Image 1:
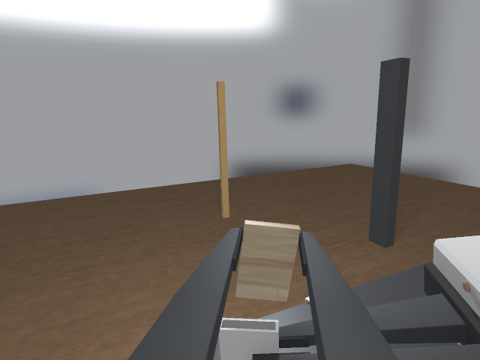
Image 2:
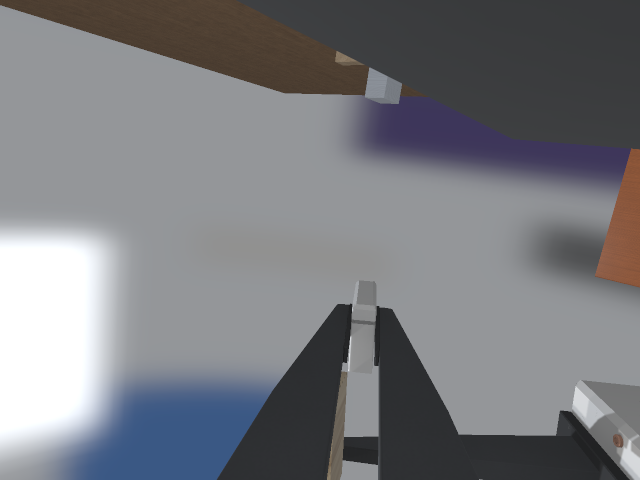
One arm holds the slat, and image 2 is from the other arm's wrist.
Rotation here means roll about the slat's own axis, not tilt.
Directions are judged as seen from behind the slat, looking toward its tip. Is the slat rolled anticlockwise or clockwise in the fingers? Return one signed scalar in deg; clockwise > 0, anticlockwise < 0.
-6

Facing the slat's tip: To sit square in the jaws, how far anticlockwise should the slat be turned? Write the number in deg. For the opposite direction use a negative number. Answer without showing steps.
+6

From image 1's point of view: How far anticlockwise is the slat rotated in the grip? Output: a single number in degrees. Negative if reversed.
+6

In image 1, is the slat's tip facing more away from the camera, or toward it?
away

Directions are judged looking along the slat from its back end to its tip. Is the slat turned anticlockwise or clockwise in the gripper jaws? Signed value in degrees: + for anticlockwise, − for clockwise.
+6
